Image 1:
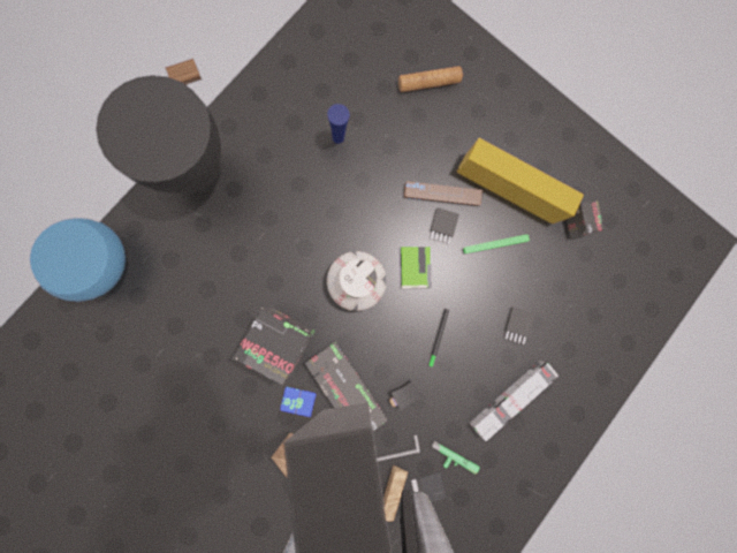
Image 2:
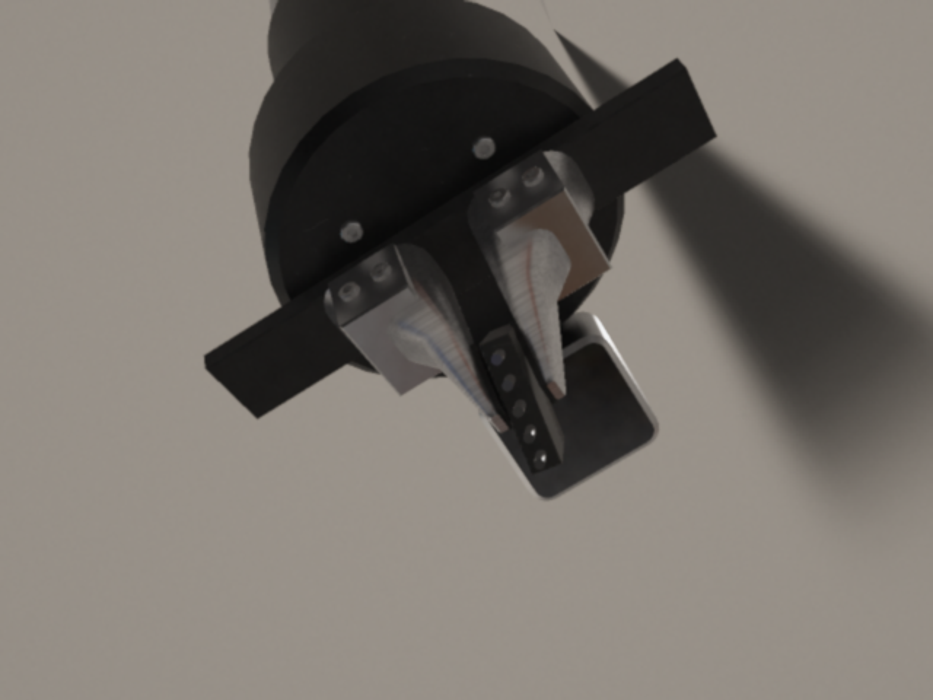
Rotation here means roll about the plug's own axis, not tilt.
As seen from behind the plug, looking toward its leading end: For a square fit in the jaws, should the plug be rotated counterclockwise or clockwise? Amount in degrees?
9 degrees clockwise

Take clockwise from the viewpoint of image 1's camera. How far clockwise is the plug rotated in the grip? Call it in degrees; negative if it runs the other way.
-9

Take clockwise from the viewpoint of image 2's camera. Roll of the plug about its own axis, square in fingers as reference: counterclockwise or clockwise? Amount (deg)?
9 degrees clockwise

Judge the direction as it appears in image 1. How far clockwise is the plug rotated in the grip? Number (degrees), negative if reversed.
-9
